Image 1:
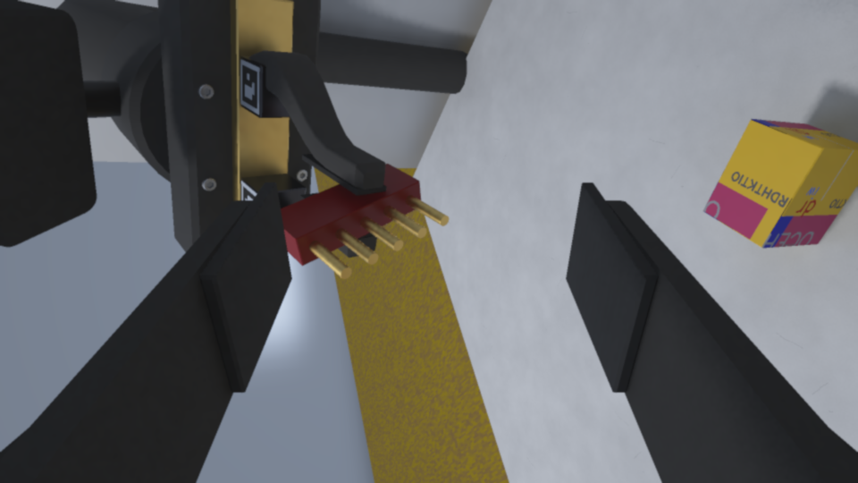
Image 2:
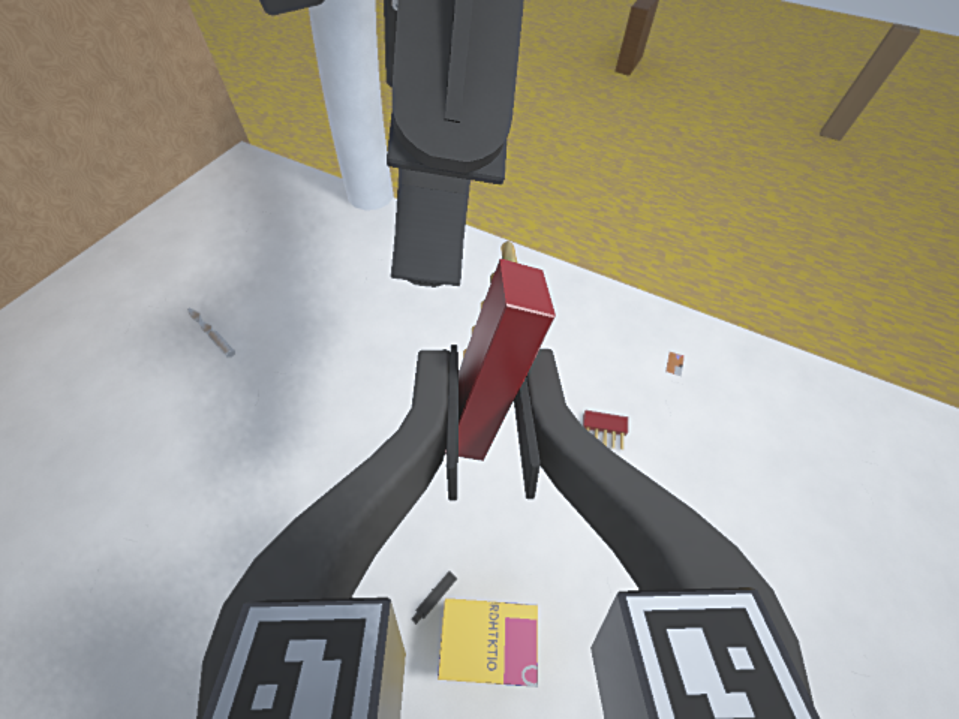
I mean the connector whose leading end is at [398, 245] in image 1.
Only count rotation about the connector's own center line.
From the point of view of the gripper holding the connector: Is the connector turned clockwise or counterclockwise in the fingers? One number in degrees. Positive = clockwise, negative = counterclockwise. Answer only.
+16
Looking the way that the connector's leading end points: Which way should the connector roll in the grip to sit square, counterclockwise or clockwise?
Counterclockwise
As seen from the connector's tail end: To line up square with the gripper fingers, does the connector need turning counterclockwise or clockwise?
Counterclockwise
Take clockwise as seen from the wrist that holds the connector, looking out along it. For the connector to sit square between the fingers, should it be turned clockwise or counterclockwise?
Counterclockwise
